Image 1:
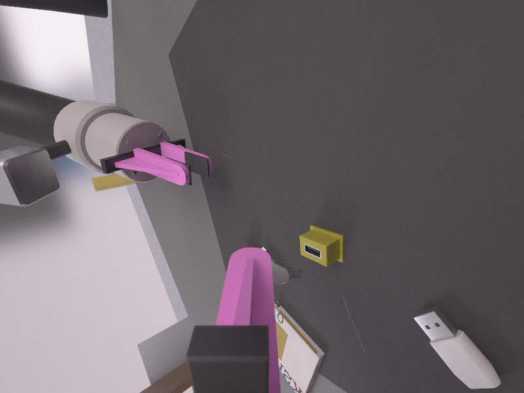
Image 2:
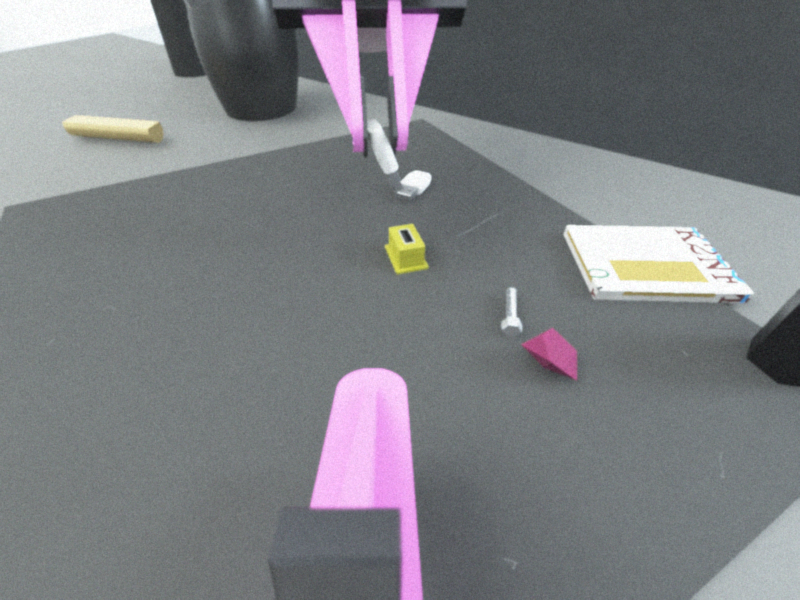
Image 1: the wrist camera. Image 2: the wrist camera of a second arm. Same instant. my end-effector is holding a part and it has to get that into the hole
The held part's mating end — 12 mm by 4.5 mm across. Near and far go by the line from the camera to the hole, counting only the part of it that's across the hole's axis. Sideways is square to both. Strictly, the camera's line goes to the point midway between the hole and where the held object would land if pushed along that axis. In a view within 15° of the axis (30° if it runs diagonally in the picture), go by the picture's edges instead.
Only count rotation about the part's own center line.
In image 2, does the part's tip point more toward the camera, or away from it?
Away
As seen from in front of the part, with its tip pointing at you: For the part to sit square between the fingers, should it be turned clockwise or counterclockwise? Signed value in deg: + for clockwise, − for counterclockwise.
-10.8
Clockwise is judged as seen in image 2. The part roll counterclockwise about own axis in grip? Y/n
Yes
